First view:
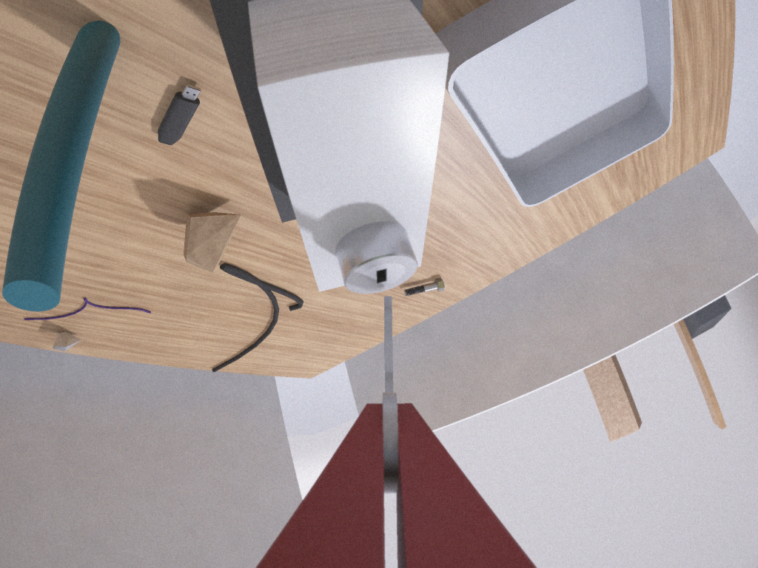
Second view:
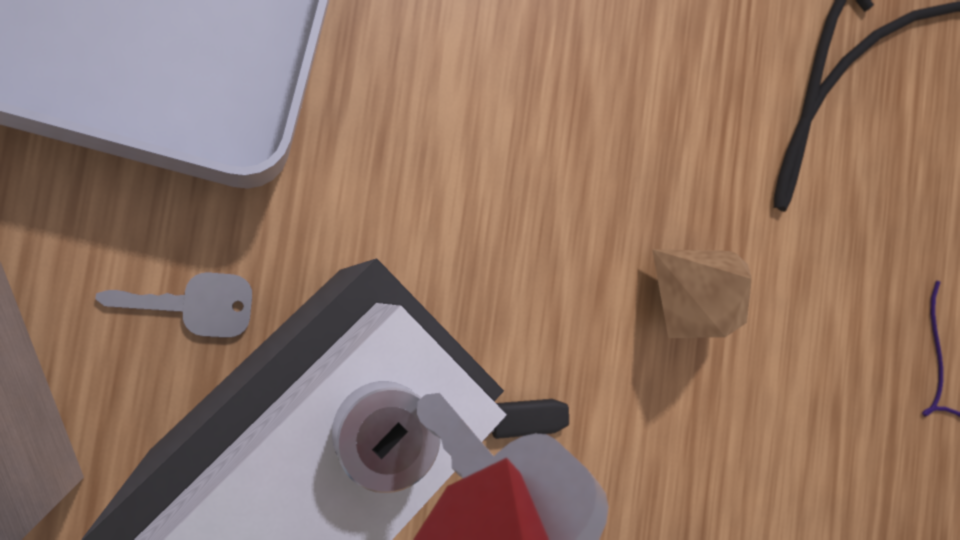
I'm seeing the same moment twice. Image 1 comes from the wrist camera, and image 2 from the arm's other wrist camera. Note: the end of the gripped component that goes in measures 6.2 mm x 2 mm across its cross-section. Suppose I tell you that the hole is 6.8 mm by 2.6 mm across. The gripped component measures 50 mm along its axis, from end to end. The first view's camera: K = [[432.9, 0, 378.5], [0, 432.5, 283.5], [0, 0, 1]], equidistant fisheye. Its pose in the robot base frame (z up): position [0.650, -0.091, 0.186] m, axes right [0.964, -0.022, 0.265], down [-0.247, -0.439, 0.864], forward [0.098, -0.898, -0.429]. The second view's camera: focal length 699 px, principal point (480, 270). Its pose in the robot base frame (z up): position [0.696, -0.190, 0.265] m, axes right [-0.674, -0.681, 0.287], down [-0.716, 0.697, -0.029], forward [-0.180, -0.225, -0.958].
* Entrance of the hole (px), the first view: (381, 275)
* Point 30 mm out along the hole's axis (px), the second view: (425, 484)
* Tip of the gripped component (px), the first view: (387, 298)
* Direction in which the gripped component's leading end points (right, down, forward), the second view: [-0.38, -0.23, 0.90]

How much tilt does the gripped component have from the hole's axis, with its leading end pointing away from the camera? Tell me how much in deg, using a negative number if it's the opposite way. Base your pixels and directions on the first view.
8.0
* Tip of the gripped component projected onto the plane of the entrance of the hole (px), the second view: (422, 399)
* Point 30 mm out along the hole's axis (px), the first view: (417, 391)
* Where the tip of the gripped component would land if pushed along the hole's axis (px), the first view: (385, 290)
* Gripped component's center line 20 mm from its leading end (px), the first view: (388, 369)

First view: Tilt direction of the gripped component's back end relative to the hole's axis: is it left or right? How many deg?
14.3° left

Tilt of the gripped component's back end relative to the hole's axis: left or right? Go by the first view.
Left
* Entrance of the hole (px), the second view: (390, 440)

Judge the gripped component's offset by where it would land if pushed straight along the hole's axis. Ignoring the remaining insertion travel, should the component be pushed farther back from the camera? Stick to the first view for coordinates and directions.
No.

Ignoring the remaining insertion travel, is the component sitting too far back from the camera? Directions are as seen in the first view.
Yes.

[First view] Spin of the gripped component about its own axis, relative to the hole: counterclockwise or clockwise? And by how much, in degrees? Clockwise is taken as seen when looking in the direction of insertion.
1.6° clockwise
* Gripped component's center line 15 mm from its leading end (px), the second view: (453, 438)
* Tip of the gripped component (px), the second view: (424, 401)
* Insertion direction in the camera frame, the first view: [-0.26, -0.86, 0.43]

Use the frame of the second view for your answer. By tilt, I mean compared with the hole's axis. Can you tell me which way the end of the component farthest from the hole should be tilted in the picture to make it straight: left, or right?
Left
